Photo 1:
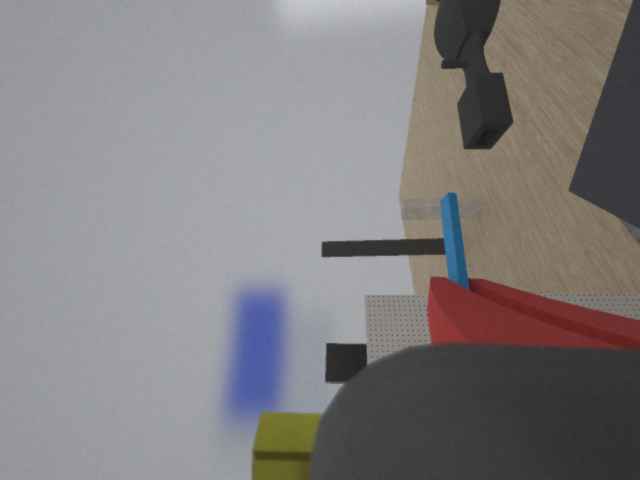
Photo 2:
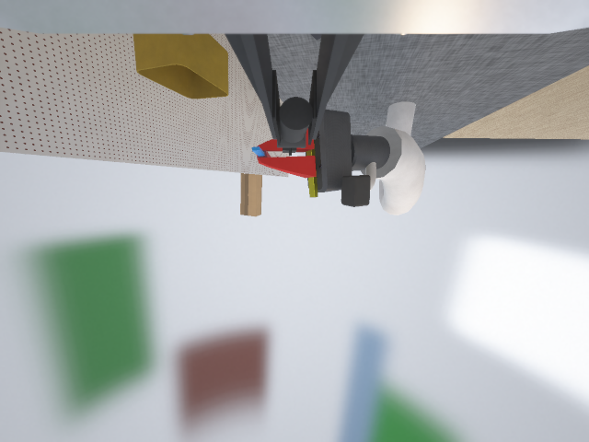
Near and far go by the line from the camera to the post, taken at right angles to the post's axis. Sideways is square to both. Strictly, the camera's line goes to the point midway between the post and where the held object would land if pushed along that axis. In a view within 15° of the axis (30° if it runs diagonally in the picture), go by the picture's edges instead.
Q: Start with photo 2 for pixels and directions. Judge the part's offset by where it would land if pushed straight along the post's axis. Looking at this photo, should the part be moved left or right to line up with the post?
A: It should be moved left.
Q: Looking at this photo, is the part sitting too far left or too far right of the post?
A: It's sitting too far right.
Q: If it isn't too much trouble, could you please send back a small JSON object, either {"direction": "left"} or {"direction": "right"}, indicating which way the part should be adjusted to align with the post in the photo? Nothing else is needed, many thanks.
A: {"direction": "left"}
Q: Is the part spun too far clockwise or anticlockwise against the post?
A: clockwise
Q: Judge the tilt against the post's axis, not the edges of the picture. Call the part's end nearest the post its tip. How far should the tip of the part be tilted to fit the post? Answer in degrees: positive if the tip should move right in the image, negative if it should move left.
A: +2.5°
